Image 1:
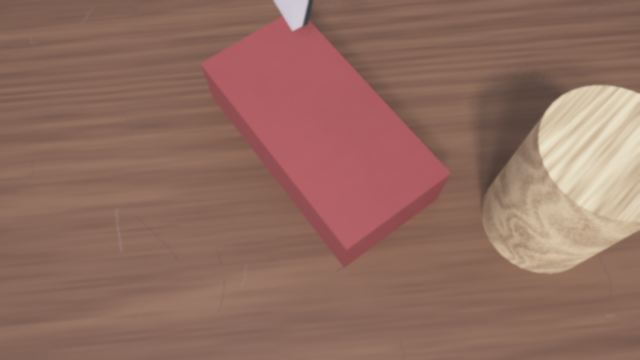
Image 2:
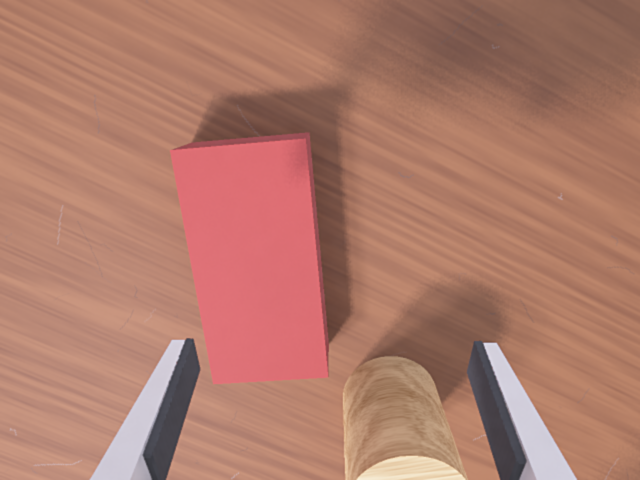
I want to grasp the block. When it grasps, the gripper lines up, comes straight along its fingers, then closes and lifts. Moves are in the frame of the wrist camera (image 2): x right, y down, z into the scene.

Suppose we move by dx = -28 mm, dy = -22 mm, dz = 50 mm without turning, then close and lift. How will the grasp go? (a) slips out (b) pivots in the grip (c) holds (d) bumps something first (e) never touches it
e

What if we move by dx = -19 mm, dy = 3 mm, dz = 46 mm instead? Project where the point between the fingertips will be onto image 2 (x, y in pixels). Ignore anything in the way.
(278, 331)

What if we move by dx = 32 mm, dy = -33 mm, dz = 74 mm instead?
(403, 234)

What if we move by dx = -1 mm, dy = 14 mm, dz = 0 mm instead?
(328, 405)

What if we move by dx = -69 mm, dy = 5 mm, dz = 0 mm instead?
(75, 372)

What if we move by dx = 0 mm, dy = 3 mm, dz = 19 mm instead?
(330, 349)

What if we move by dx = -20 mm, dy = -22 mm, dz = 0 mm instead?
(258, 271)

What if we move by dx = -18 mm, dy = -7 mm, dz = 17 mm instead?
(273, 316)
